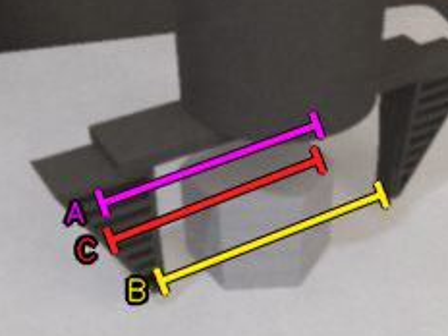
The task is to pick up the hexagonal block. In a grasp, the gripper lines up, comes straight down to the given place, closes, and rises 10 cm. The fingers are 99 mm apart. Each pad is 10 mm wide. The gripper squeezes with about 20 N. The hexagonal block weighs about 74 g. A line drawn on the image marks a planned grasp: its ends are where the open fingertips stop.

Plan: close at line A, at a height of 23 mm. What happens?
It slips out as the fingers close.
